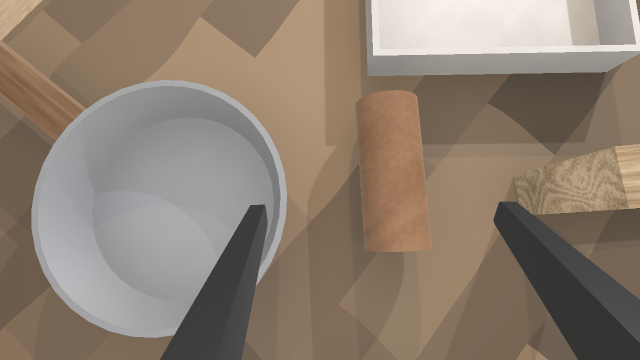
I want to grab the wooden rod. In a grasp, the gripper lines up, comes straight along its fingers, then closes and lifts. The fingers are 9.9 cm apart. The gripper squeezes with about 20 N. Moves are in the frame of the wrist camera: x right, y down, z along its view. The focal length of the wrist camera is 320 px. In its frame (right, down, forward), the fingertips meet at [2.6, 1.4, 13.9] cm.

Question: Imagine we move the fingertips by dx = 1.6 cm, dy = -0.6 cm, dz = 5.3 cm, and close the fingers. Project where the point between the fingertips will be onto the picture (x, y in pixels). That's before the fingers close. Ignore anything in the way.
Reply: [389, 193]

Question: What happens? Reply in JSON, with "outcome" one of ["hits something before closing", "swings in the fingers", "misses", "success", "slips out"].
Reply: {"outcome": "success"}

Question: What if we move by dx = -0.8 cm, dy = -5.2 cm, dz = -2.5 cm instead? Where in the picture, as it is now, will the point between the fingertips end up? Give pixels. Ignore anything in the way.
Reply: [371, 72]

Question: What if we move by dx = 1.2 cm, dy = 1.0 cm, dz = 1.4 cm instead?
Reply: [399, 229]

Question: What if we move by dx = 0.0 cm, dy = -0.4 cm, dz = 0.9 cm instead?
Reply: [376, 200]
